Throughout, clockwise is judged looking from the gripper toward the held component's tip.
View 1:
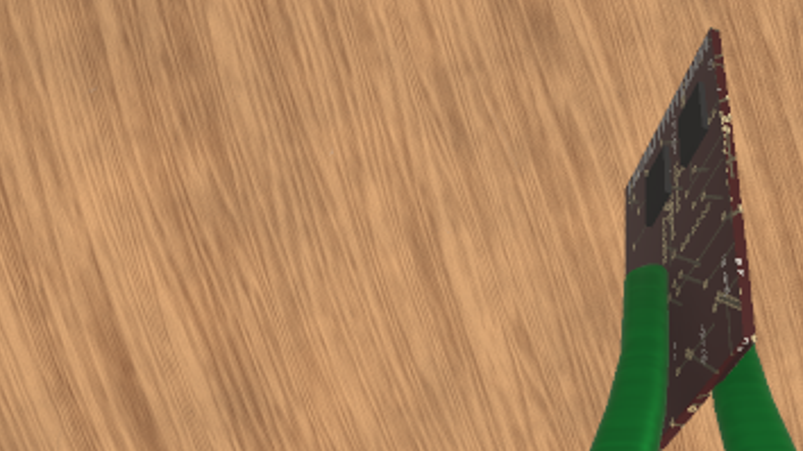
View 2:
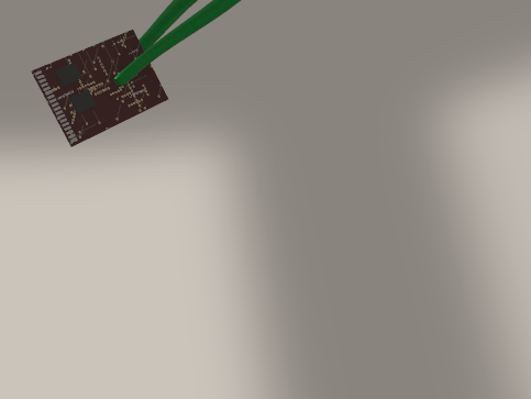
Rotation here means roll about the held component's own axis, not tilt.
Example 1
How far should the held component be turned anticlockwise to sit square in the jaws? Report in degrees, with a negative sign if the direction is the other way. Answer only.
+25
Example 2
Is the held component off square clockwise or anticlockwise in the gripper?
Clockwise
